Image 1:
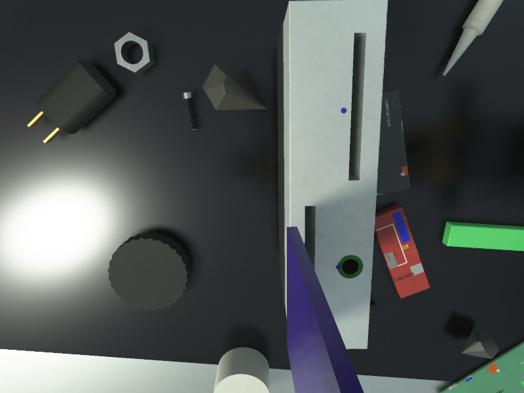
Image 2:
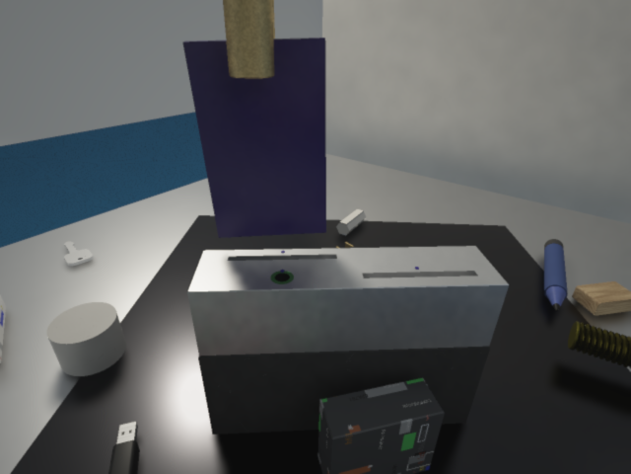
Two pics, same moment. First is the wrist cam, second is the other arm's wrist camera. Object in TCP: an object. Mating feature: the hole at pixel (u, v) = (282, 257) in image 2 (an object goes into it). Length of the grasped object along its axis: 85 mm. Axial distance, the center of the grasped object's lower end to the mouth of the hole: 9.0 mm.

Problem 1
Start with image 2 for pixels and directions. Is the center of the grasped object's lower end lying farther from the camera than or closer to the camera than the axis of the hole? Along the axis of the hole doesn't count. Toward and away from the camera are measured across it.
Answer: farther

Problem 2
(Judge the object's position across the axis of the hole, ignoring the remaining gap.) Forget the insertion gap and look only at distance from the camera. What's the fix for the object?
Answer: Move it toward the camera.

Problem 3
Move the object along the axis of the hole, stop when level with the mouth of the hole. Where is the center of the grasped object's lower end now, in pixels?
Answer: [273, 249]

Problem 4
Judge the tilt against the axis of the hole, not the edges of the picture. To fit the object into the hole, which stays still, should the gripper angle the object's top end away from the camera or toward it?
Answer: Angle the top end 3 degrees away from the camera.

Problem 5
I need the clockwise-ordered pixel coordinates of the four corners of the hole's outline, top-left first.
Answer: [228, 256], [336, 254], [337, 258], [227, 260]

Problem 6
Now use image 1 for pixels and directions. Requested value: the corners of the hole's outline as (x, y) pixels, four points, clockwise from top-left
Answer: [305, 206], [315, 205], [313, 323], [304, 324]

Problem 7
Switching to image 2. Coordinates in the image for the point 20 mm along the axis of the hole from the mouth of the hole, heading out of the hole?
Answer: [281, 220]

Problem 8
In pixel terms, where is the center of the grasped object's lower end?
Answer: [272, 233]

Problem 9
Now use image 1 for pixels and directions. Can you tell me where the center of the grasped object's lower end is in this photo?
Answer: [291, 289]

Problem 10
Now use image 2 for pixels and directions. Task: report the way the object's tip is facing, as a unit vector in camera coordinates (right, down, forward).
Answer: [0.02, 0.85, 0.53]

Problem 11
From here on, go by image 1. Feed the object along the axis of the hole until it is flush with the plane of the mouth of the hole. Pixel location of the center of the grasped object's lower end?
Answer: [289, 278]

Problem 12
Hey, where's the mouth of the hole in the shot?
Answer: [309, 267]

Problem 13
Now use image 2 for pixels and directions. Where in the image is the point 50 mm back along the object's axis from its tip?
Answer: [263, 132]

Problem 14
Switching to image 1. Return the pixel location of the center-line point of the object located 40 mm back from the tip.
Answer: [310, 363]

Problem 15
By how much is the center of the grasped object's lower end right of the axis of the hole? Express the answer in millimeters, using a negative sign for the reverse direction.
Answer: -9

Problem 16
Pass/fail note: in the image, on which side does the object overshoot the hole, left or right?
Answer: Left
